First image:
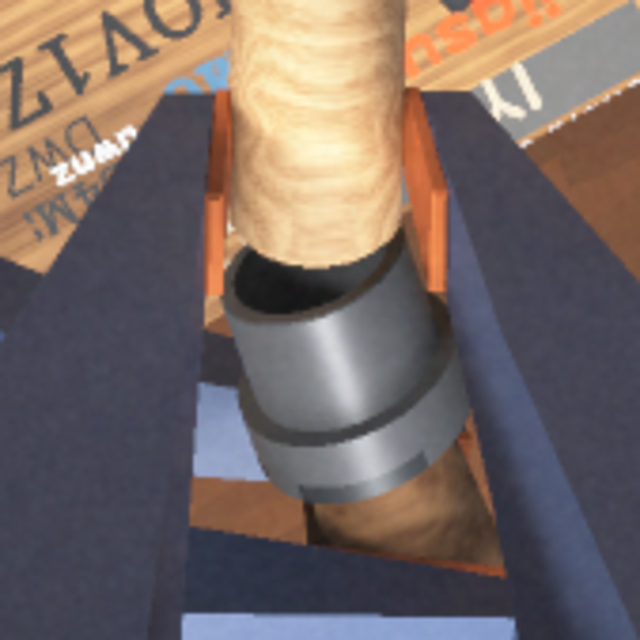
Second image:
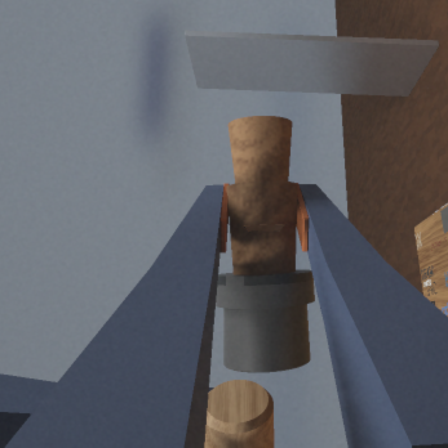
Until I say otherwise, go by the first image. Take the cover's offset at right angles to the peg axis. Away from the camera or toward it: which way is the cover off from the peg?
away
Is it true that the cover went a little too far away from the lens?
Yes
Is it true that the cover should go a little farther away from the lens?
No
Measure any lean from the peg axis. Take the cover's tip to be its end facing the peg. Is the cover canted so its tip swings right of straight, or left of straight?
Left
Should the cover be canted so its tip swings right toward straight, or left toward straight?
Right
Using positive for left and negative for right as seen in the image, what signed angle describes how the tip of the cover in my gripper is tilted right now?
19°
